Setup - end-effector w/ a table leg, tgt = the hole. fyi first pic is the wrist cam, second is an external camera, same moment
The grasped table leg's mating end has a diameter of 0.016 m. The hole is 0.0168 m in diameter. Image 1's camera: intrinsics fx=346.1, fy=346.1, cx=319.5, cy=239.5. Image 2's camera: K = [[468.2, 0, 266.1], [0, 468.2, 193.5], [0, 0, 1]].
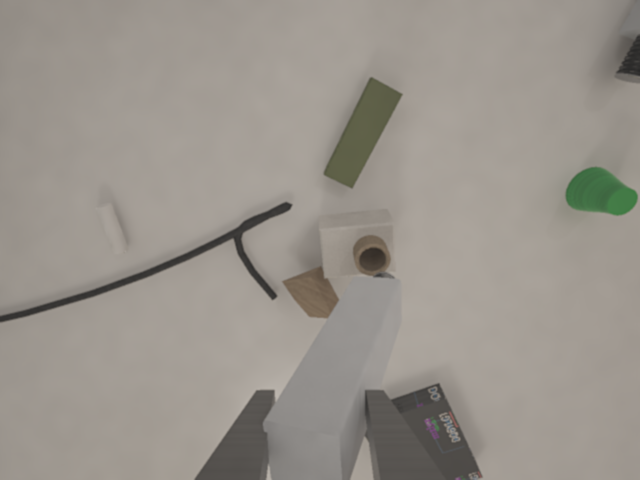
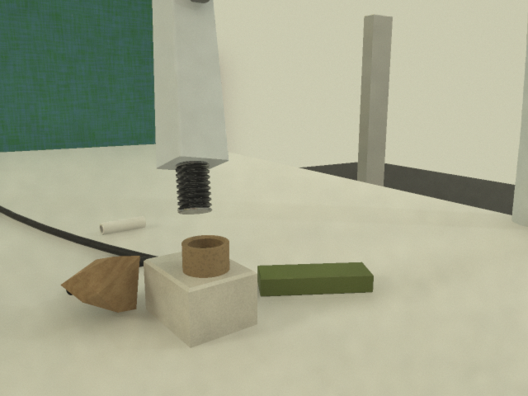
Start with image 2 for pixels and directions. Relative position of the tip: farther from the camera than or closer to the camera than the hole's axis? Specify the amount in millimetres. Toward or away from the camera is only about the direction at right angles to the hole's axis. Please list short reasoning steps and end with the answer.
Image 2: tip at (195, 212), hole at (205, 241)
Image 1: tip at (384, 283), hole at (372, 260)
Let g be the gap along the axis, d the offset away from image 2's camera, and s the offset to the right in image 2
s ≈ -4.4 mm
In image 2 it looks 13.4 mm out along the axis: 0.95 g + 0.3 d = 13.4
In image 1 it looks 2.6 mm across the axis (right is positive): -0.75 d + 0.66 s = 2.6
Solving: g = 16.4 mm, d = -7.3 mm
=> closer, 7.3 mm
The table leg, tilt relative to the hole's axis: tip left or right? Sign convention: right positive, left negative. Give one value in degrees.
+2
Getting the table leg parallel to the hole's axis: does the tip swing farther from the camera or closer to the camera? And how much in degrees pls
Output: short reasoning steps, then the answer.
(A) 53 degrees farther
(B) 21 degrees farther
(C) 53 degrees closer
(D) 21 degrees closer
If it were straight, the table leg would be seen about 76° from end-on
It's seen about 97° from end-on
Its rear end leans 97 - 76 = 21° farther from the camera, so its tip points closer to the camera
=> B
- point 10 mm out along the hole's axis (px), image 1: (375, 267)
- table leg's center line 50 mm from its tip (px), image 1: (364, 326)
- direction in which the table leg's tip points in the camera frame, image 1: [0.35, -0.27, 0.90]
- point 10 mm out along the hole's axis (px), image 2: (205, 221)
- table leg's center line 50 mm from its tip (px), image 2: (188, 105)
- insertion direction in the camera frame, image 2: [0.00, 0.98, 0.21]
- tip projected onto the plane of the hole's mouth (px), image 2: (196, 247)
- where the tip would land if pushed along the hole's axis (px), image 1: (380, 270)
